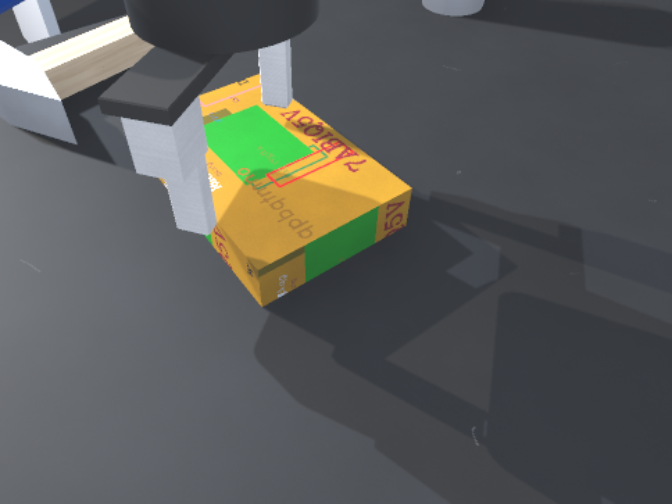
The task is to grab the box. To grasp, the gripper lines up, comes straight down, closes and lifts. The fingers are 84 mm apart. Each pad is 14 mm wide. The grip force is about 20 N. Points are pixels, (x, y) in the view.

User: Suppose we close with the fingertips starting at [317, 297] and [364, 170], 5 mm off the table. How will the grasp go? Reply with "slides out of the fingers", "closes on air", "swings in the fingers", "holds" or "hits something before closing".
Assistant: slides out of the fingers
